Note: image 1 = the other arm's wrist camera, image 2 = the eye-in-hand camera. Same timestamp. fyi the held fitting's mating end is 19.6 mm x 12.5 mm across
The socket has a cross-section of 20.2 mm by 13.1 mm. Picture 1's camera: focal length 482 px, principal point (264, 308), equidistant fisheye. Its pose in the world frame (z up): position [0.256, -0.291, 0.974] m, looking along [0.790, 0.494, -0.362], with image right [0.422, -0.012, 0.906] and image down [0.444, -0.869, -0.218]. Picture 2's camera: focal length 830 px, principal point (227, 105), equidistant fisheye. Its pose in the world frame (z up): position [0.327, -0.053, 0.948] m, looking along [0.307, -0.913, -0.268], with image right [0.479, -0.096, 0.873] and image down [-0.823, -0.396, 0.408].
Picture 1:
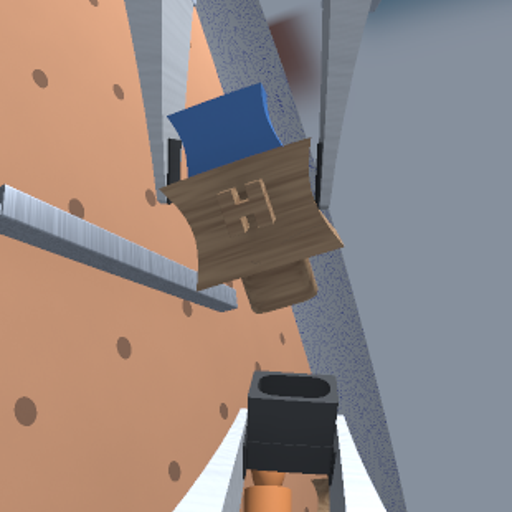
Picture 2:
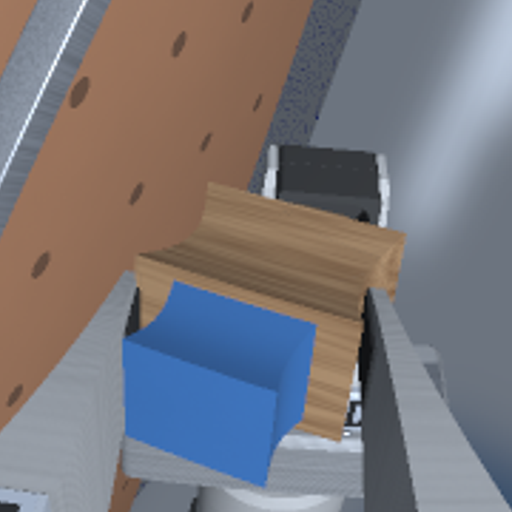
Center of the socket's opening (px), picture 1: (294, 385)
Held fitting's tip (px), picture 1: (285, 301)
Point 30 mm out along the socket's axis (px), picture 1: (300, 281)
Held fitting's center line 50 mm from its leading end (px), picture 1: (229, 131)
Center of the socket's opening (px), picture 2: (326, 226)
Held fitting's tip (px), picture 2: (318, 233)
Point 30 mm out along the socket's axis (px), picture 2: (331, 304)
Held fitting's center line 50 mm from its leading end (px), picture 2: (217, 384)
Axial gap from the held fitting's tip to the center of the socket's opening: 21.1 mm
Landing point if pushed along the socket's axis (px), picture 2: (316, 183)
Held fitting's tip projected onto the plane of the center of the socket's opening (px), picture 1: (282, 368)
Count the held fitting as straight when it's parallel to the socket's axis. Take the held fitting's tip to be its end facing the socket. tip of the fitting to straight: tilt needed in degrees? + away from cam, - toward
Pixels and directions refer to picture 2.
-3°
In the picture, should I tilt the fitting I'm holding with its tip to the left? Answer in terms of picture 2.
Yes
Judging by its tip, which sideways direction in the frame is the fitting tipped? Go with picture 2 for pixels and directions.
Right
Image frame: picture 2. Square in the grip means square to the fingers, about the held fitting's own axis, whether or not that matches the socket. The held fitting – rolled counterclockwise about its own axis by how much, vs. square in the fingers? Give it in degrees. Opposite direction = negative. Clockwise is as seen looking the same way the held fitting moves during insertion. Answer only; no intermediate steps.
-1
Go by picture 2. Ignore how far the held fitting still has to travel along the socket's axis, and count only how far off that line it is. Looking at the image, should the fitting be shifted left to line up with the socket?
No
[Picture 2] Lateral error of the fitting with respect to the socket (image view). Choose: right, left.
Left
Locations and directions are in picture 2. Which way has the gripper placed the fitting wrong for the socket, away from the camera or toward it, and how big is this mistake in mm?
Toward the camera, 11.7 mm.
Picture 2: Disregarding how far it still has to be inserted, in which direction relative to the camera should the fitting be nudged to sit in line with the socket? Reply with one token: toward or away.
away
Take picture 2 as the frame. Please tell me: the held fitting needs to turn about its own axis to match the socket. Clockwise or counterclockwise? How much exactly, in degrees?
Clockwise, 1°
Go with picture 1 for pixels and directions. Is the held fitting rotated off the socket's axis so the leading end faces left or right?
Right
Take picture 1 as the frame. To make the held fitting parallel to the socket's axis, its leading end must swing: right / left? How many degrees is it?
Left, 20°
